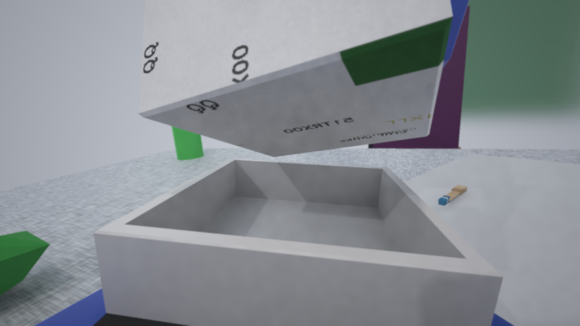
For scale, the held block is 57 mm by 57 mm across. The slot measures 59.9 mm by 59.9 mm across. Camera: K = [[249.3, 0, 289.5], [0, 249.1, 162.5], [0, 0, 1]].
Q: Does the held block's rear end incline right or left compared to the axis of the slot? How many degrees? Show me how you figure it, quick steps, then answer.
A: Leading end at (312, 128)
30 mm back along its center line: (306, 27)
If it were straight, that would be at (318, 1)
The difference has a component of 10.7 px left
At about 3.84 px/mm, that's 10.7 / 3.84 = 2.8 mm
Its rear end leans asin(2.8 / 30) = 5° that way, so its leading end points right
Final answer: left, 5°
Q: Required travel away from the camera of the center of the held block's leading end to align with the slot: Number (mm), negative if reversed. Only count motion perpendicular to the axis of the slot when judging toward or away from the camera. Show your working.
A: Leading end at (312, 128), slot at (298, 186)
Gap along the axis ≈ 17.1 mm
Pushed straight in, it lands at (308, 190)
Its miss has a component of 2.8 px toward the camera
Scale that way ≈ 1.12 px/mm
Offset = 2.8 / 1.12 = 2.5 mm
Final answer: 2.5
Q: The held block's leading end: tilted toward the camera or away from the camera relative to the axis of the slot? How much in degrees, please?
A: toward, 22°
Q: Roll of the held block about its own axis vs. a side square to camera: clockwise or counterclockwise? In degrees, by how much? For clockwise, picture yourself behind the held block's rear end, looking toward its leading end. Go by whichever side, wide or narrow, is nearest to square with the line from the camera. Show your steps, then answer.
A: Across its leading end, its midline runs from (229, 143) to (431, 107)
Square to the camera, that would run from (210, 135) to (421, 121)
So it's rolled about 21° clockwise
Final answer: clockwise, 21°
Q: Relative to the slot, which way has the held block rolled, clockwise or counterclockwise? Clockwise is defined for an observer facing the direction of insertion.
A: clockwise
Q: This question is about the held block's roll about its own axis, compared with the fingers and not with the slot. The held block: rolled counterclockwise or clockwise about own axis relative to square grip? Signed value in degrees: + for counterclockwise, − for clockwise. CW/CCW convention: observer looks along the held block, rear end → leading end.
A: -20
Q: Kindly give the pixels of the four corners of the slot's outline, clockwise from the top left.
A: (124, 224), (234, 159), (382, 168), (466, 258)
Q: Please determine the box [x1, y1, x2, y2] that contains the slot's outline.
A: [124, 159, 466, 258]
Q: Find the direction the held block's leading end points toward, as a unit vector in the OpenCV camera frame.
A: [0.04, 0.99, -0.17]
